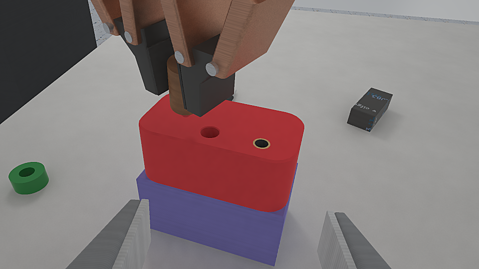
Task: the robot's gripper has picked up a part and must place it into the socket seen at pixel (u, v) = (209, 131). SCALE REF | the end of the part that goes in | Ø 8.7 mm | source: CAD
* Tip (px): (185,114)
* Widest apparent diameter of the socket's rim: 19 px
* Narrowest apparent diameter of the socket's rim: 11 px
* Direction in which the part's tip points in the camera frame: [-0.10, 0.61, 0.78]
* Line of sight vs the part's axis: 41°
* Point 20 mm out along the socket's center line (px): (210,96)
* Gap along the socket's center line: 0.008 m
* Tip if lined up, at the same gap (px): (210,118)
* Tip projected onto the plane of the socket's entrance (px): (186,127)
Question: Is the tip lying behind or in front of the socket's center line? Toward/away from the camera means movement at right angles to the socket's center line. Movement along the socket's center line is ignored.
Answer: Behind
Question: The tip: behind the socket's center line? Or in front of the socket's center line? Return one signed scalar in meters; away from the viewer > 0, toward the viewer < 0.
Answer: +0.004
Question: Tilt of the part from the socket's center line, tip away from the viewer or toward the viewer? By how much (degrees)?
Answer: Away, 16°
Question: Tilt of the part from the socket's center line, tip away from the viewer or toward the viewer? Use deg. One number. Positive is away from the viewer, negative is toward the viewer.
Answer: +16
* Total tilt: 16°
